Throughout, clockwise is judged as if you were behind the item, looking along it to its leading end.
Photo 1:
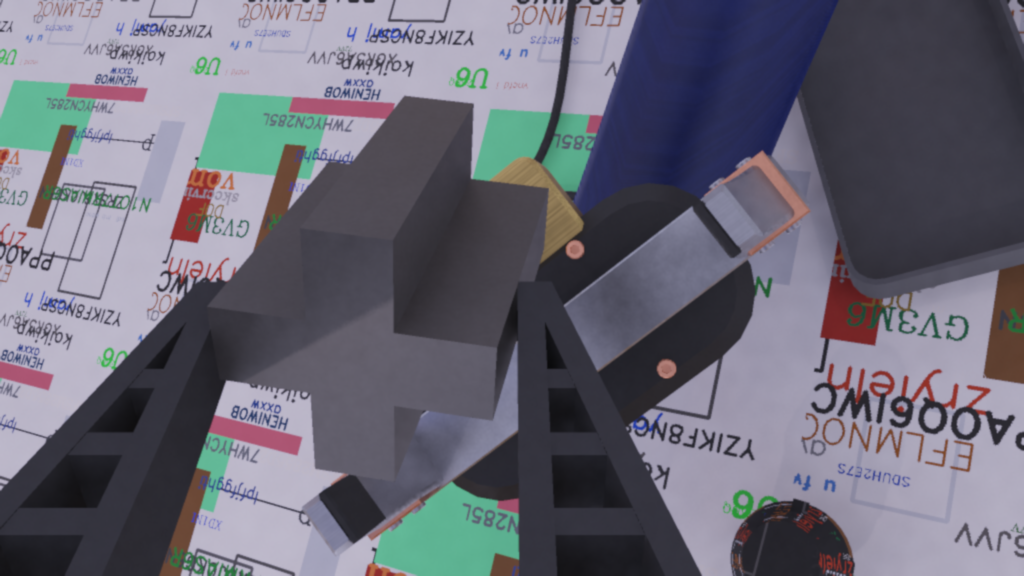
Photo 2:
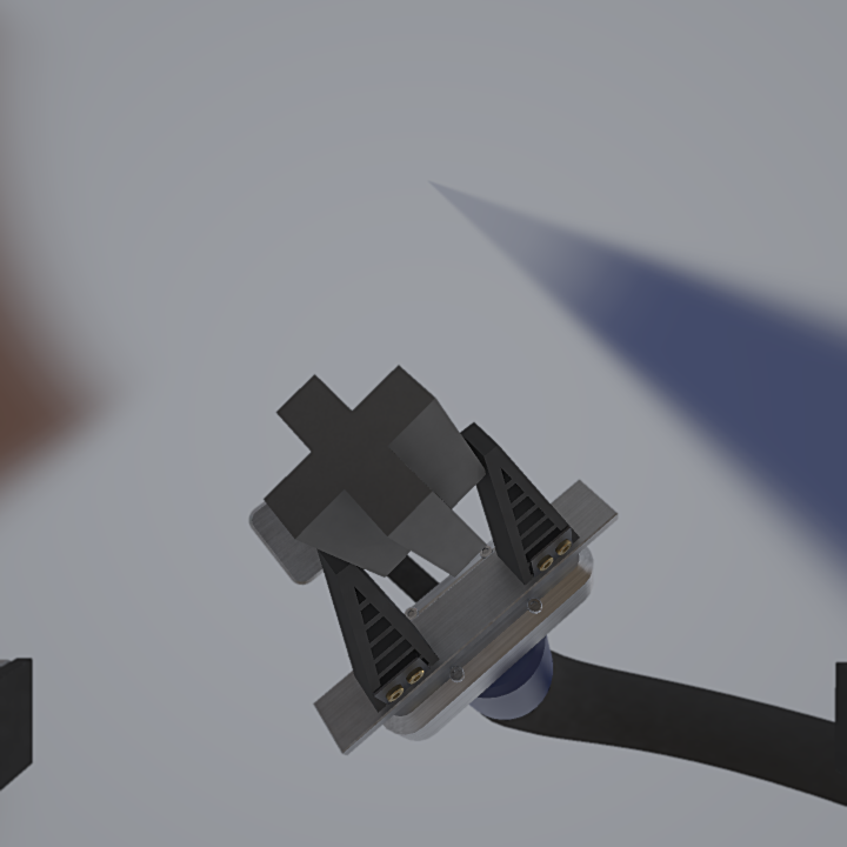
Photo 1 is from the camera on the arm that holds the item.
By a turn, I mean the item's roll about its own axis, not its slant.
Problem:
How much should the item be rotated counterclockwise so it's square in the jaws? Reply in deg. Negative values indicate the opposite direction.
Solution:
3
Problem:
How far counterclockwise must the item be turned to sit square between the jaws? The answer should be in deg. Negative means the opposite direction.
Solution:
3
